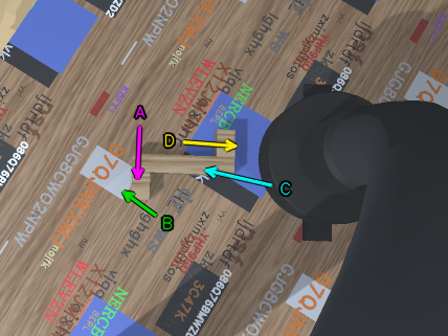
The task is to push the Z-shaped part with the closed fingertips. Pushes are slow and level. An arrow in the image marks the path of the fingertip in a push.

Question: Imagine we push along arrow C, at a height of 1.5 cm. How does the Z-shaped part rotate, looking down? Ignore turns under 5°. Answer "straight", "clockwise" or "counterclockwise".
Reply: straight
